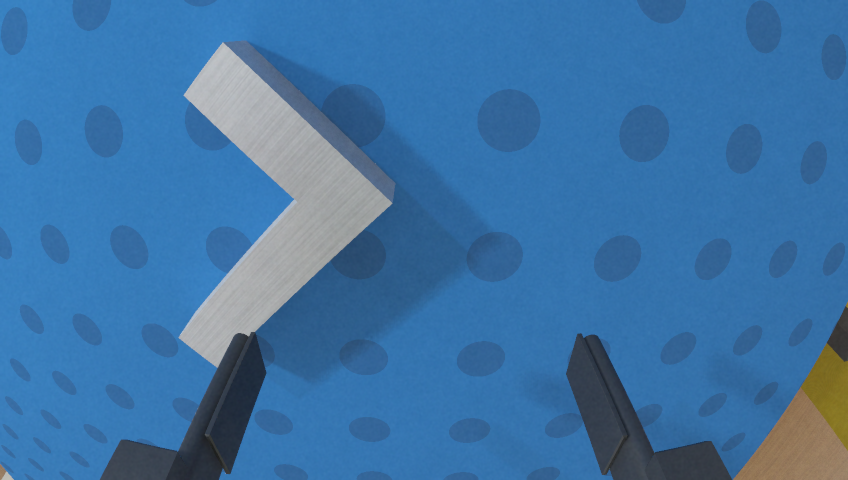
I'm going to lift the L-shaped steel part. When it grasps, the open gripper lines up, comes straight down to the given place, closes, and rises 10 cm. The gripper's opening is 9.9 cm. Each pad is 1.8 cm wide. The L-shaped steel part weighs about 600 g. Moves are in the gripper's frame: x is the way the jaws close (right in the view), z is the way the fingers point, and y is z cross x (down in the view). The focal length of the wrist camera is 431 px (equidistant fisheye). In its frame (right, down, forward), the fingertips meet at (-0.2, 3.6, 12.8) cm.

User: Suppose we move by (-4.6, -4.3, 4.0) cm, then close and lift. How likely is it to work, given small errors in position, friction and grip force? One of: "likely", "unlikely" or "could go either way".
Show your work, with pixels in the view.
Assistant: Open fingertips: (166, 185) and (427, 179)
Their height above the table: 1.4 cm
Way in: clear.
The fingers overlap it by 0.6 cm from their tips.
Width at the pads: 4.7 cm
Once gripped, the pads press on it about 20° from head-on.
Weight: about 600 g
Center of mass: (269, 224), 3.1 cm horizontally from the middle of where it's gripped
The pads can hold that.
Answer: likely

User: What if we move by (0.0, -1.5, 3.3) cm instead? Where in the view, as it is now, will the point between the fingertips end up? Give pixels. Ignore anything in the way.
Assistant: (416, 262)

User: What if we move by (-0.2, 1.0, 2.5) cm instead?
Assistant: (411, 332)

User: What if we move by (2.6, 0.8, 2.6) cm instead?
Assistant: (485, 326)

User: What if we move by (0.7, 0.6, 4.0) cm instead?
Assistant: (435, 300)

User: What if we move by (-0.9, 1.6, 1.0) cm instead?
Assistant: (389, 371)

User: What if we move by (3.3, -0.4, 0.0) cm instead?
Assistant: (523, 348)
